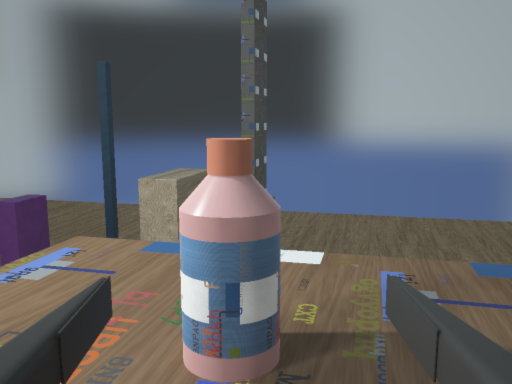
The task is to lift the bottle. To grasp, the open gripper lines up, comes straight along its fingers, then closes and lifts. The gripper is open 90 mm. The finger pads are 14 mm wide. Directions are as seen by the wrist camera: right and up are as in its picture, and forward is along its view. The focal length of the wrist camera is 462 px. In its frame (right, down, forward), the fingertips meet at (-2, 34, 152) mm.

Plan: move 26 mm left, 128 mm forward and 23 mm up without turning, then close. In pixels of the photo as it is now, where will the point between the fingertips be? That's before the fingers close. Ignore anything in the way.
(209, 209)

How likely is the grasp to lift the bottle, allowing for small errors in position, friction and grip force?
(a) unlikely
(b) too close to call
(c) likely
b

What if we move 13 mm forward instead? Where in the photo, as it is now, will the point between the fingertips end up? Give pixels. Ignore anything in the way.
(249, 287)
